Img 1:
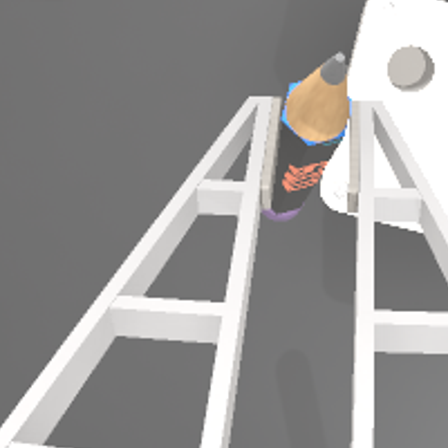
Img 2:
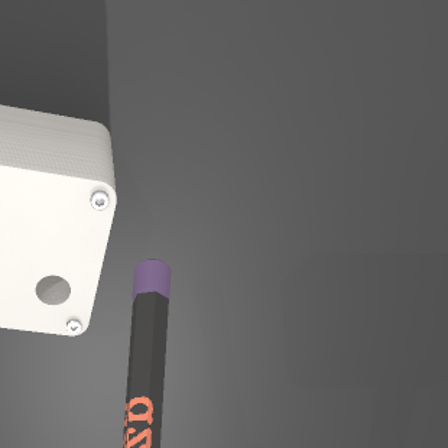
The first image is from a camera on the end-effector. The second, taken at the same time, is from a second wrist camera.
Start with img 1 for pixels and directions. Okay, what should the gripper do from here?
Swing the held pencil's rear end 8 deg left and 20 deg down in the image, pivoting on its leading end. Shift the held pencil 32.6 mm right and 28.9 mm up in the image. Then push it straight in.
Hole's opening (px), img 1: (410, 69)
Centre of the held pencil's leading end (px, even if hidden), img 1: (279, 198)
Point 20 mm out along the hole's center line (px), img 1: (417, 73)
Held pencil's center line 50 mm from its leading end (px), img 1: (297, 156)
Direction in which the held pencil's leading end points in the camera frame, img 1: [-0.06, 0.25, 0.97]
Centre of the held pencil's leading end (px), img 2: (152, 267)
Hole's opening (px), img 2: (53, 290)
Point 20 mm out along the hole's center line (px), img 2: (53, 328)
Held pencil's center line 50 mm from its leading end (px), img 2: (142, 429)
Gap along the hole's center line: 30.9 mm
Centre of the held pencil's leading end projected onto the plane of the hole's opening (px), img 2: (144, 207)
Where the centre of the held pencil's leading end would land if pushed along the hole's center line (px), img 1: (287, 176)

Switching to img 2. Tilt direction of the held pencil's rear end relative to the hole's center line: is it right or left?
Left

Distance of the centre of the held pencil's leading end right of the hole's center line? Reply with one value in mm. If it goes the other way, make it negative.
+32.7

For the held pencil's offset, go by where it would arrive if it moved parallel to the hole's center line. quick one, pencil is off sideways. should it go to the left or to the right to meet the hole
to the left
